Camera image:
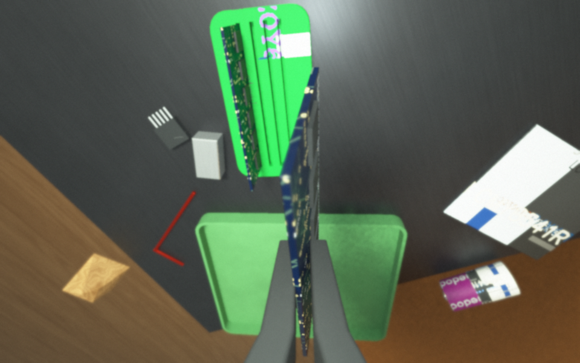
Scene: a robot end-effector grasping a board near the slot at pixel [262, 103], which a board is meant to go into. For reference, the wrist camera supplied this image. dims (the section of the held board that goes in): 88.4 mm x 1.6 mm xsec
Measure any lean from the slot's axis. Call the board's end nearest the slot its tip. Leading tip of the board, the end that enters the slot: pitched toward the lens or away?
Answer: Toward the lens
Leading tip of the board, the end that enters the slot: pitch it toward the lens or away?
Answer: Away
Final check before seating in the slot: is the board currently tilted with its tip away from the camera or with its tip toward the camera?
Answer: It is tilted with its tip 15° toward the camera.
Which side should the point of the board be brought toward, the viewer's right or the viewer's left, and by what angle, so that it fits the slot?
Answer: The viewer's left, 2°
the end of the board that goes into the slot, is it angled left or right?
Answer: right
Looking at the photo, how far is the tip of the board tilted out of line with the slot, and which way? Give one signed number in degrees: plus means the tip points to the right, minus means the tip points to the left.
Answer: 2°
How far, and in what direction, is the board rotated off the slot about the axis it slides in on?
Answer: 3 degrees clockwise
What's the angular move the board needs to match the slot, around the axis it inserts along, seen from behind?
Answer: 3 degrees counterclockwise
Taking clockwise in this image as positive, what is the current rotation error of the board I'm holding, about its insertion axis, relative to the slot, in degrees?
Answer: +3°
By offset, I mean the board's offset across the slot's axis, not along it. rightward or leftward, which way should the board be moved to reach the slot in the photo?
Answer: leftward
